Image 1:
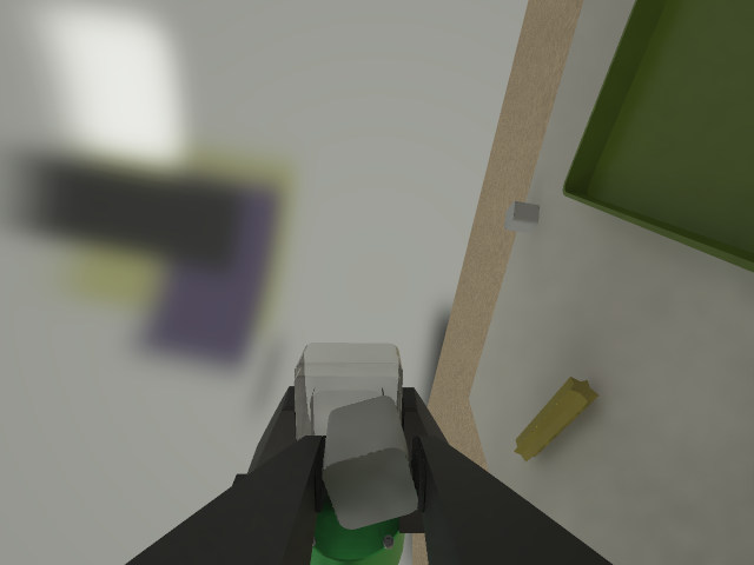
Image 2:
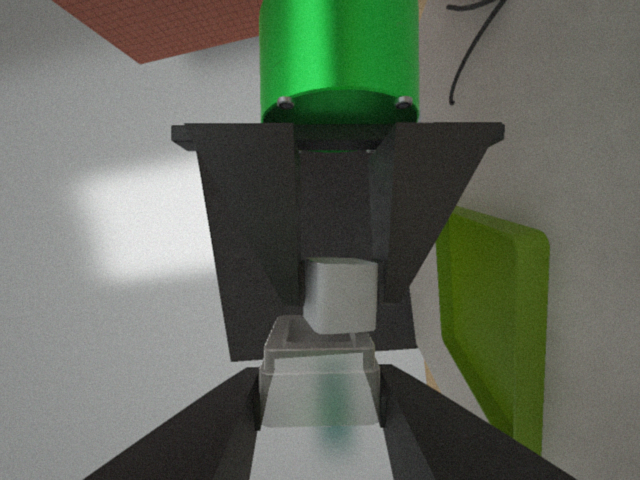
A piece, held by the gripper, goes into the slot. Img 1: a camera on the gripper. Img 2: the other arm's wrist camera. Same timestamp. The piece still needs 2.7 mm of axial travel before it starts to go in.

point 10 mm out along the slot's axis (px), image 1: (345, 444)
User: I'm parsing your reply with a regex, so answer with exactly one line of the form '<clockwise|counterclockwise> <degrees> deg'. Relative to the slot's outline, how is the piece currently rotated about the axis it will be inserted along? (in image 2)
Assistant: counterclockwise 16 deg
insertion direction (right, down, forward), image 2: [0.01, 1.00, 0.02]
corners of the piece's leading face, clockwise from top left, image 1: (325, 411), (392, 392), (407, 447), (344, 465)
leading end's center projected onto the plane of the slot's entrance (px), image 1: (367, 424)
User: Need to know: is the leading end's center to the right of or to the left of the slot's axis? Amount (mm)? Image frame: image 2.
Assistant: right, 7 mm
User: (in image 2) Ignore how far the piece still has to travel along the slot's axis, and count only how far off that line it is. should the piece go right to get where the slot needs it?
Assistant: no
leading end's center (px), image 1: (367, 429)
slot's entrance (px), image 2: (318, 328)
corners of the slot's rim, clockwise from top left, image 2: (288, 318), (348, 317), (357, 341), (280, 343)
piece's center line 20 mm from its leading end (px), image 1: (371, 479)
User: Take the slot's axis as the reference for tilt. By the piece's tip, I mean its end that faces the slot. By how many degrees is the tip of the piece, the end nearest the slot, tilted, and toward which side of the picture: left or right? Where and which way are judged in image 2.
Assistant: 3° to the left
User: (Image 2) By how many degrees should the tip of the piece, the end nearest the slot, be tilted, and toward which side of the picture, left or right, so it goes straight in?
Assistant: 3° to the right
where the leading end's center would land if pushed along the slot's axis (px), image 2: (337, 328)
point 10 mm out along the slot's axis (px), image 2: (318, 302)
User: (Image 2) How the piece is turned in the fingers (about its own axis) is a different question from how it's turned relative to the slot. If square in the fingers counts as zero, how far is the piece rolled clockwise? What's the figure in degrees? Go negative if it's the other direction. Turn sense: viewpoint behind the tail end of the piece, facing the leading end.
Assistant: -16
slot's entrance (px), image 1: (347, 423)
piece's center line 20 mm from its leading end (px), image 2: (339, 269)
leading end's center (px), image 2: (337, 321)
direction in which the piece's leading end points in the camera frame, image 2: [-0.04, 1.00, 0.02]
